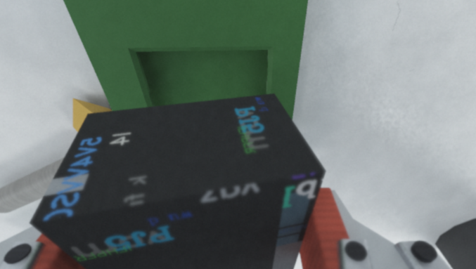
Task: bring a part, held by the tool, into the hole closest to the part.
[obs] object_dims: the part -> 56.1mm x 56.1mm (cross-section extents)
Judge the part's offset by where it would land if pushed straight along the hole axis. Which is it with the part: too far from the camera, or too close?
Too far from the camera, 1.6 mm.
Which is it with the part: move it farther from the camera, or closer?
Move it closer to the camera, 1.6 mm.
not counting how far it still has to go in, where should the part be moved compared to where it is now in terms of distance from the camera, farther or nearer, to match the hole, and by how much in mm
nearer, 1.6 mm
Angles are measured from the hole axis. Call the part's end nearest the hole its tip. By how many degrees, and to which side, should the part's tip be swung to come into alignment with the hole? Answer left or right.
11 degrees, right
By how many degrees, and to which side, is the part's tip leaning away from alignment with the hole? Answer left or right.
11 degrees, left
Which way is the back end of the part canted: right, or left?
It's canted right.
